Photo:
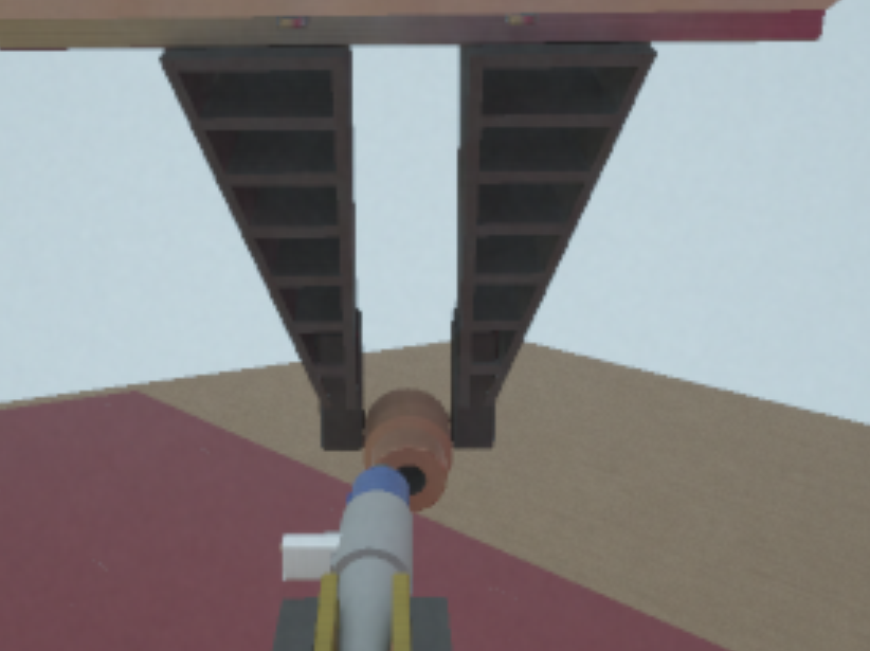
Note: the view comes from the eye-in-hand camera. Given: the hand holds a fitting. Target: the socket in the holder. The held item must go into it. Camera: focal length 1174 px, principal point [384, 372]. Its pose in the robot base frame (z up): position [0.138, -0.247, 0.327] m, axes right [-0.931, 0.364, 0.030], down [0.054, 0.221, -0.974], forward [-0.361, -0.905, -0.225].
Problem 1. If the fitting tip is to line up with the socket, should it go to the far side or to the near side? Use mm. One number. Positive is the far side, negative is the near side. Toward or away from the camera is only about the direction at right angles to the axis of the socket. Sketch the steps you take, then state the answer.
Tip at [382, 476], socket at [408, 480]
Gap along the axis ≈ 3.0 mm
Pushed straight in, it lands at [382, 468]
Its miss has a component of 11.8 px to the near side
Scale that way ≈ 4.93 px/mm
Offset = 11.8 / 4.93 = 2.4 mm
So: 2.4

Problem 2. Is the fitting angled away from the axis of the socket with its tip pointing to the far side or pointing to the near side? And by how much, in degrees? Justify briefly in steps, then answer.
If it were straight, the fitting would be seen about 28° from end-on
It's seen about 25° from end-on
Its back end leans 28 - 25 = 3° to the near side, so its tip points to the far side
So: 3° to the far side

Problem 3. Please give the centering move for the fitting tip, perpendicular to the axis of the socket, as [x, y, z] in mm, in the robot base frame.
[-4.5, 1.4, -2.2]

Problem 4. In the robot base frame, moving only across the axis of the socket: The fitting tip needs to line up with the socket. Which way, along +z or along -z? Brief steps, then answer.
Move right ≈ 4.6 mm, along [-0.93, 0.37, 0.04]
Move to the far side ≈ 2.4 mm, along [-0.10, -0.15, -0.98]
z: 4.6 × 0.04 + 2.4 × -0.98 = -2.2 mm
So: -z

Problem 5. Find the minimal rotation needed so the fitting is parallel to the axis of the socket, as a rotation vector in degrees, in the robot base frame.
[-2, 1, 2]

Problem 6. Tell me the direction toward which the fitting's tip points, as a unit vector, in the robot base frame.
[-0.40, -0.91, 0.13]

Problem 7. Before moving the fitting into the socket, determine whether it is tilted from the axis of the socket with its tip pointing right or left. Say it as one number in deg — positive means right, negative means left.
2

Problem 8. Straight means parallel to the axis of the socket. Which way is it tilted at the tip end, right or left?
right

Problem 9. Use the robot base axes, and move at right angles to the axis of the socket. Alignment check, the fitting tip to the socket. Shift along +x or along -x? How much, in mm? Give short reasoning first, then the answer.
Move right ≈ 4.6 mm, along [-0.93, 0.37, 0.04]
Move to the far side ≈ 2.4 mm, along [-0.10, -0.15, -0.98]
x: 4.6 × -0.93 + 2.4 × -0.1 = -4.5 mm
So: 4.5 mm -x
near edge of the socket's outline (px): [408, 465]
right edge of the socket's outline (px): [425, 480]
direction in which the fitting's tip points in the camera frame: [0.05, -0.35, 0.94]
